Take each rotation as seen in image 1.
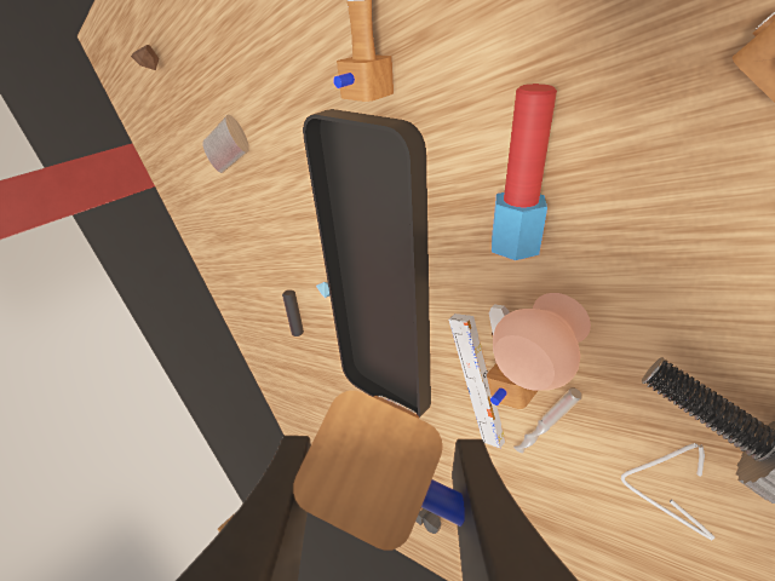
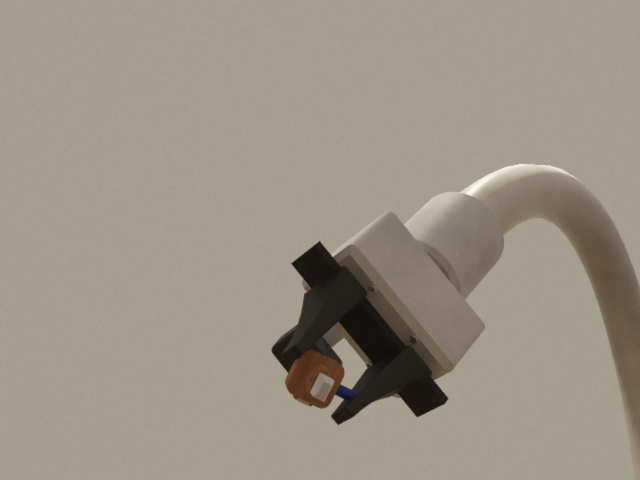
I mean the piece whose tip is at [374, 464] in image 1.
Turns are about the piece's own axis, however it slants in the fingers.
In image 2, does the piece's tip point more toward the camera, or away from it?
Toward
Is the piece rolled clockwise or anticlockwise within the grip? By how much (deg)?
23.4° clockwise
